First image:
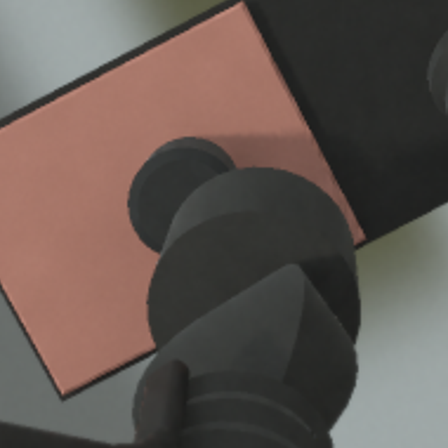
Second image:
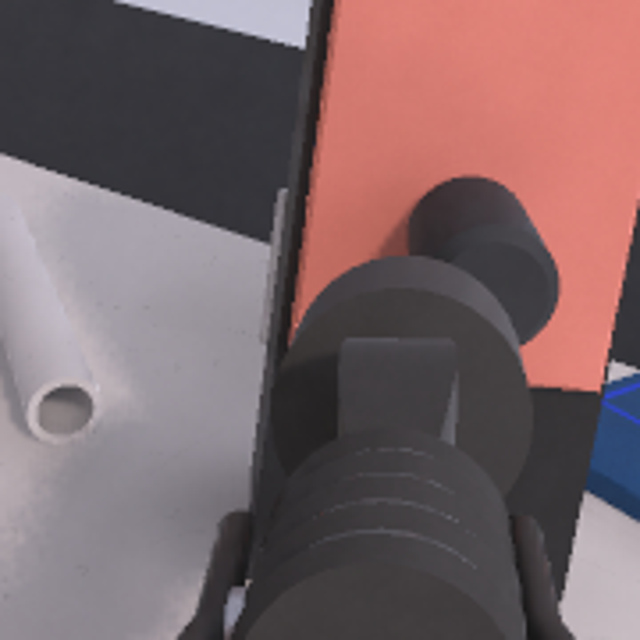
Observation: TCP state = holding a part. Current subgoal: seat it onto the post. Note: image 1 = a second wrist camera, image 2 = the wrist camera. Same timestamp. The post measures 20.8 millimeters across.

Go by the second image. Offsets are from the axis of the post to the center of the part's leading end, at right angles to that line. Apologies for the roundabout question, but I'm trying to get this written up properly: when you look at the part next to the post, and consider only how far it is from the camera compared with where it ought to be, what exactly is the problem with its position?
It's too far from the camera

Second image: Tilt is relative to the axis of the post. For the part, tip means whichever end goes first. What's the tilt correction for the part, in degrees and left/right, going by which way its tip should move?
3° left

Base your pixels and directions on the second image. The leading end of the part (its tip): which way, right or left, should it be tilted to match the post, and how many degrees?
Left, 3°

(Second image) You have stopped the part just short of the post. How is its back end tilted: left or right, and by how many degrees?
Left, 3°

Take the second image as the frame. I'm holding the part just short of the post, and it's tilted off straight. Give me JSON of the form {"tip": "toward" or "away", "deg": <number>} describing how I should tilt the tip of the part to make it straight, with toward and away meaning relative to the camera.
{"tip": "toward", "deg": 12}

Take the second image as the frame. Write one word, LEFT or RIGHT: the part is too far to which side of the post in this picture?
LEFT

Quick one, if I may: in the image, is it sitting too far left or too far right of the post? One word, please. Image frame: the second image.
left
